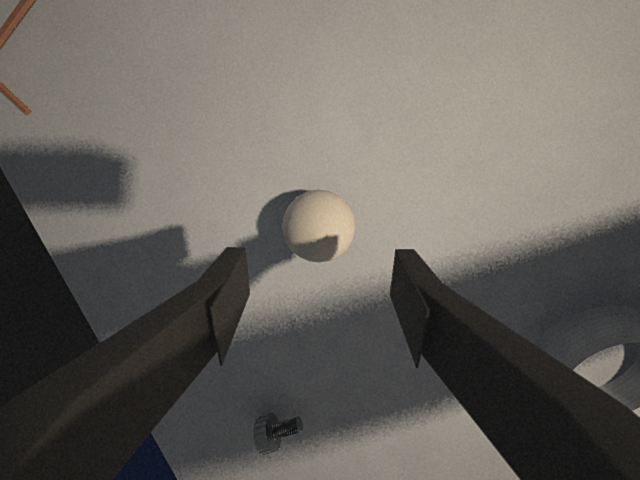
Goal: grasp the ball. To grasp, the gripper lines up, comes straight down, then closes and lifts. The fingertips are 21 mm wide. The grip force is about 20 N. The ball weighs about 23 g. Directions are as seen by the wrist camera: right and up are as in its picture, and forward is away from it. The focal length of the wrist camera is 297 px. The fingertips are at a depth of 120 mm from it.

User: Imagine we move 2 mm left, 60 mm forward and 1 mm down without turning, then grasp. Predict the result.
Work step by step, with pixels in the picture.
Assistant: Open fingertips: (268, 262) and (364, 263)
Their height above the table: 23 mm
Way in: clear.
The fingers overlap it by 15 mm from their tips.
They only catch its edge, so the first finger pushes it aside.
Answer: A finger catches its edge, and pushes it aside.

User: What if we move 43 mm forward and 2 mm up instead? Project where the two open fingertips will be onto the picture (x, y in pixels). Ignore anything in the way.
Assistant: (267, 258) and (372, 260)

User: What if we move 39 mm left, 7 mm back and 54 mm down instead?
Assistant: (139, 416) and (292, 418)
